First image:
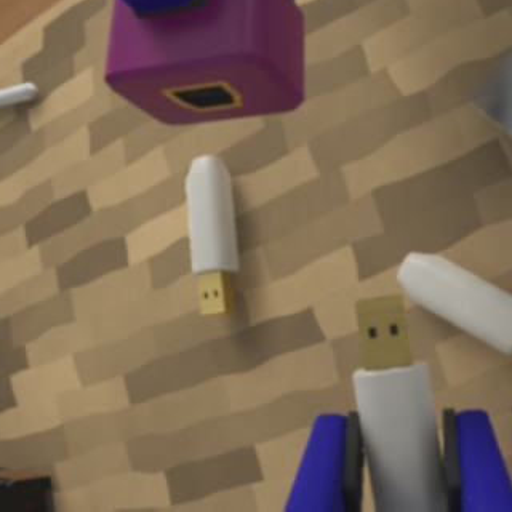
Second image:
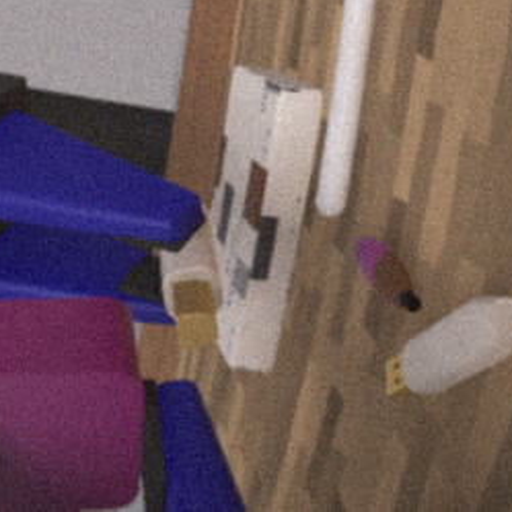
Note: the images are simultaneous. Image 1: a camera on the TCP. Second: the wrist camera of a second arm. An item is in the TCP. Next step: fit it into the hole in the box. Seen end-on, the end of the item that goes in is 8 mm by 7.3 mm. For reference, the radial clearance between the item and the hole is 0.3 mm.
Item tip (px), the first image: [379, 297]
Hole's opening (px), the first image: [206, 97]
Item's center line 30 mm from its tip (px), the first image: [406, 467]
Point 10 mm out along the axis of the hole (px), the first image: [203, 160]
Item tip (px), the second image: [197, 331]
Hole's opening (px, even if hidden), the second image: [49, 368]
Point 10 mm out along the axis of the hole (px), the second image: [48, 324]
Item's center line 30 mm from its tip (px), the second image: [187, 248]
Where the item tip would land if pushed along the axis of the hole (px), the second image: [224, 447]
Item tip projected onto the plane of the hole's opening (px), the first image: [370, 134]
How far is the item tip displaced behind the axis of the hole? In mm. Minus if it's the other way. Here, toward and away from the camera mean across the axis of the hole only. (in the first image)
19
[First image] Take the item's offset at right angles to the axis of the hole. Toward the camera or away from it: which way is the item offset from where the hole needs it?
Away
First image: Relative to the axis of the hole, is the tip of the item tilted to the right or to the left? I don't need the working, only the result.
Left
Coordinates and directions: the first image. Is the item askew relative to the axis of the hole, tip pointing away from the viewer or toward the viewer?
Toward
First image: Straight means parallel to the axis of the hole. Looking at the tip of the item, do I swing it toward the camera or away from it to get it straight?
Away
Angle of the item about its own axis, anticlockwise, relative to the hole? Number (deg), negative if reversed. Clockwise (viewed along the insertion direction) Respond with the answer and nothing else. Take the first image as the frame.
-10
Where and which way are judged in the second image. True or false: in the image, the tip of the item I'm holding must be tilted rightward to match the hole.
True
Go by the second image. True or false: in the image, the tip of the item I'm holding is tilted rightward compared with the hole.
False
